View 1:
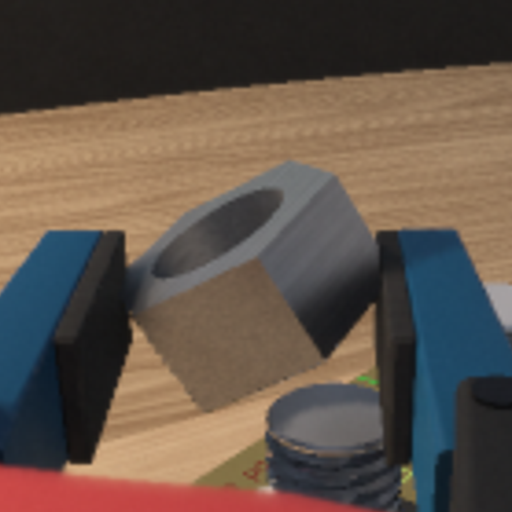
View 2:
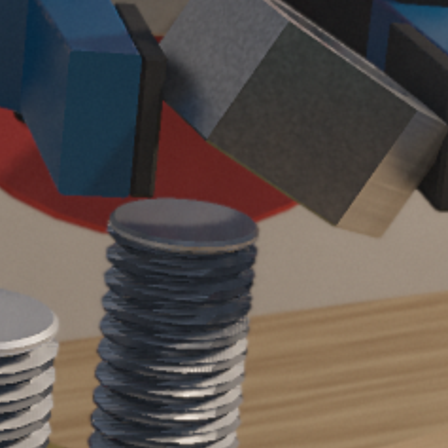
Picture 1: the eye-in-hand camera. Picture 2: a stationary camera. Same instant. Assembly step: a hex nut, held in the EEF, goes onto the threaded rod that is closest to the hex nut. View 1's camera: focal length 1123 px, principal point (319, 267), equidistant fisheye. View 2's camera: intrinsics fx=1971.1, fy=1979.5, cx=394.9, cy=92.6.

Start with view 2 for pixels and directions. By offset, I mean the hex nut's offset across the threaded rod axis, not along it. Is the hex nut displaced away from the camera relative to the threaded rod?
No

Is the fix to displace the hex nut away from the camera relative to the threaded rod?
Yes

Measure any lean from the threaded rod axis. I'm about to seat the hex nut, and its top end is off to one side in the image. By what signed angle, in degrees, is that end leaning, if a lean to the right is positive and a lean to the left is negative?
29°

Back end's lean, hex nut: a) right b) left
a

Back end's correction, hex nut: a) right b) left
b

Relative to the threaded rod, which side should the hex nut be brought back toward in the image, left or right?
Left

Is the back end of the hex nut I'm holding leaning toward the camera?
No.

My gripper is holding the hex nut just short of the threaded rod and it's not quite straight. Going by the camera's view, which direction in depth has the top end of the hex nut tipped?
Away from the camera

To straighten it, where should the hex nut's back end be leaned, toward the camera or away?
It should be leaned toward the camera.
